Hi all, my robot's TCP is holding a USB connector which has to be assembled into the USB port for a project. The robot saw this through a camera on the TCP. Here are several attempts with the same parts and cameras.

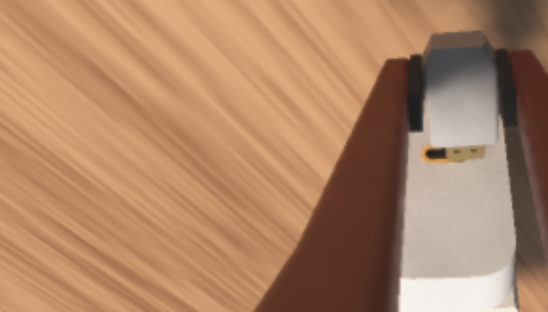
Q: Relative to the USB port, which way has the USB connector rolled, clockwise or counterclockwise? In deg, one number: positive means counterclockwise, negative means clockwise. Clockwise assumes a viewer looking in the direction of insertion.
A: 0
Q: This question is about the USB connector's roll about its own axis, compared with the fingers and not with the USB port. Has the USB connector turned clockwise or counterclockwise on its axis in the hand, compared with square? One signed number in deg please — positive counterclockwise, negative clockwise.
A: 0
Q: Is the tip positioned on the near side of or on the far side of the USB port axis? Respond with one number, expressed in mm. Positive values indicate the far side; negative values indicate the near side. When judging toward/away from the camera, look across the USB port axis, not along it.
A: -1.2
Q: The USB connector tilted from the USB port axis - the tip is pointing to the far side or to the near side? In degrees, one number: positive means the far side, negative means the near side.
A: 0
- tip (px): [465, 155]
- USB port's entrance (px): [445, 153]
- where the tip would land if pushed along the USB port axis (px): [465, 157]

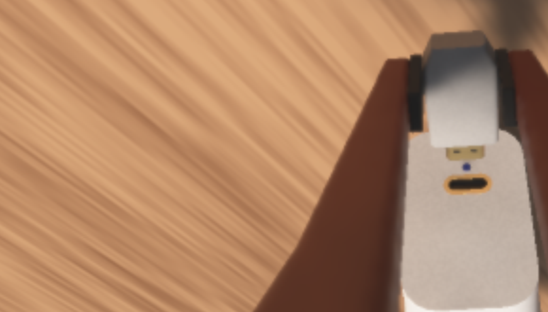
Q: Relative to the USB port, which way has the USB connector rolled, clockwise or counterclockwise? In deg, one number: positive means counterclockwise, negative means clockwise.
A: 0
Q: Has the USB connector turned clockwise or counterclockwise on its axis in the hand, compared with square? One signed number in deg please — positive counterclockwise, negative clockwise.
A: 0
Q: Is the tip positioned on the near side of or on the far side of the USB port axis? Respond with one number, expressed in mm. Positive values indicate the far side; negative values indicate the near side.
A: 0.0
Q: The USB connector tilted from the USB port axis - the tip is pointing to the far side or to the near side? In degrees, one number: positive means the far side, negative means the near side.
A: 0
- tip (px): [465, 155]
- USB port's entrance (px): [467, 184]
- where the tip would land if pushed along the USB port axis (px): [467, 184]

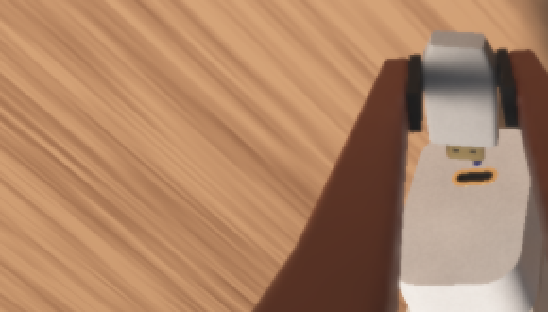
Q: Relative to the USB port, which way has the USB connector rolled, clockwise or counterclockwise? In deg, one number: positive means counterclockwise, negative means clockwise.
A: 2
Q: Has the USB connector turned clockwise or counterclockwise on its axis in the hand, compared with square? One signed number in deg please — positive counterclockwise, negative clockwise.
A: -10
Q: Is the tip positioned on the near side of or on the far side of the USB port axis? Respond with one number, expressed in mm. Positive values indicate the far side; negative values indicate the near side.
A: -5.0
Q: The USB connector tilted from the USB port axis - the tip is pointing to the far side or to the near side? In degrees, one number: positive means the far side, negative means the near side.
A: 14
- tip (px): [465, 155]
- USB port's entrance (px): [474, 176]
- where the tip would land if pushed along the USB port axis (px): [479, 192]

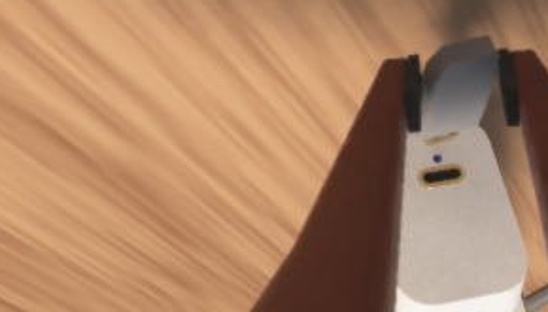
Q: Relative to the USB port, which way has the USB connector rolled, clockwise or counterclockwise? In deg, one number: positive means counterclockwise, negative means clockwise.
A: 8
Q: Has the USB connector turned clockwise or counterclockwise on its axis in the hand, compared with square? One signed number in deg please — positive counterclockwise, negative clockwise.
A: 18
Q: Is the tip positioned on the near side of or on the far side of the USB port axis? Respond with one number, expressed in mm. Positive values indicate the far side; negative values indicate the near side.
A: 3.3
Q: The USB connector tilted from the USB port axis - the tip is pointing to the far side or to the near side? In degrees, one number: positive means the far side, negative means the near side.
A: 9
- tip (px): [440, 137]
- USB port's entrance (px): [441, 175]
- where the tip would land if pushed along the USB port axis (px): [437, 162]

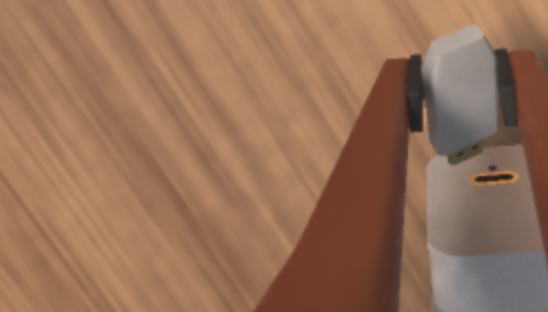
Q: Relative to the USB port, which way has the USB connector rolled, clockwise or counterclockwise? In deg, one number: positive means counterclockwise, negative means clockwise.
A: 24
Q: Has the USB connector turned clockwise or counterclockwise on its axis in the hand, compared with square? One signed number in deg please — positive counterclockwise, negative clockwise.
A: 25
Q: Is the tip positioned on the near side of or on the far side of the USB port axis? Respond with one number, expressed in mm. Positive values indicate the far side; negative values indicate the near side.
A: -5.8
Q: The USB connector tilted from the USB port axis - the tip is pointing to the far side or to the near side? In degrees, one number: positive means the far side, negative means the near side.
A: 27
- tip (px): [465, 155]
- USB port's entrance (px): [494, 178]
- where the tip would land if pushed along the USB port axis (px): [469, 193]

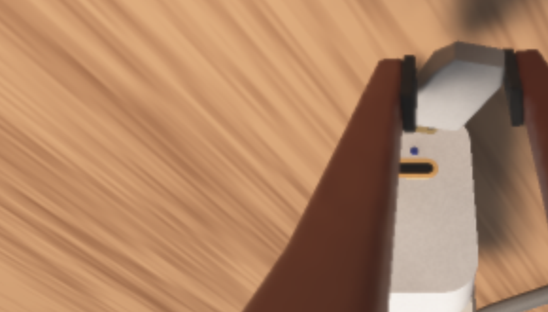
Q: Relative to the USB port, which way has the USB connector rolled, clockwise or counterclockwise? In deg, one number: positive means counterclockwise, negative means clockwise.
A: 0
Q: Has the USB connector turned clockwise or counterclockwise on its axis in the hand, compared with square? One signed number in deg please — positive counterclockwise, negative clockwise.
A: -3
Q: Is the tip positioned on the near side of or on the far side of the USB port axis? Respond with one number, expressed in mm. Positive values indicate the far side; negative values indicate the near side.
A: 2.6
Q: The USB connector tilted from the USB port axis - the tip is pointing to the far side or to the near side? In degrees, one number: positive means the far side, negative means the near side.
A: 9
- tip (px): [418, 127]
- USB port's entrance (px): [414, 168]
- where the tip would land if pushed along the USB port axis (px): [415, 158]

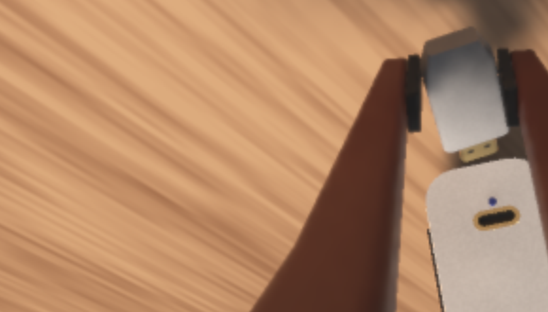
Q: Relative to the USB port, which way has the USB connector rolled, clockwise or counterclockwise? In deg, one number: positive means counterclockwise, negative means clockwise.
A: 5
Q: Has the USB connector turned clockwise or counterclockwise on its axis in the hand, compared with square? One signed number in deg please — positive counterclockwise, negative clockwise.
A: 13
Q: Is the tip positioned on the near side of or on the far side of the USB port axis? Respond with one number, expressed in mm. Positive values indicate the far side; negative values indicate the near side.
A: 3.5
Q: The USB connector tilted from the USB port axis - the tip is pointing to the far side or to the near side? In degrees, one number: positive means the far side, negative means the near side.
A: 0
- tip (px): [479, 153]
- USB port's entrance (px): [496, 218]
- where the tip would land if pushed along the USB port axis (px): [486, 205]

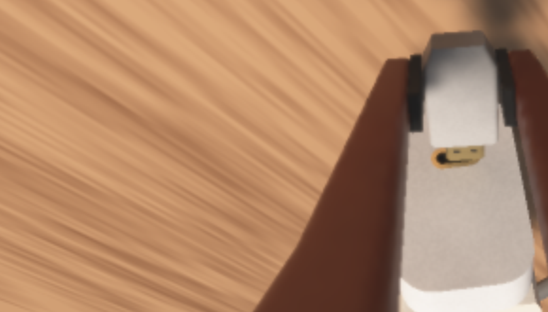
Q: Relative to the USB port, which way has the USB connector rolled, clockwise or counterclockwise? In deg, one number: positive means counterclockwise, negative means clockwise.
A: -4
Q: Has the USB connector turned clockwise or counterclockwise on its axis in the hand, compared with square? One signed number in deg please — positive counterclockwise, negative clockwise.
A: 0
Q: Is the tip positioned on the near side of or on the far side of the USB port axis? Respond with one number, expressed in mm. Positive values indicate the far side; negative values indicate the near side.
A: -0.9
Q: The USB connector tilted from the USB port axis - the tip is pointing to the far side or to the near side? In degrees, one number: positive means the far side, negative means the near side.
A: -6
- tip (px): [465, 155]
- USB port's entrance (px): [455, 156]
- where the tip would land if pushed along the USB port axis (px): [465, 160]
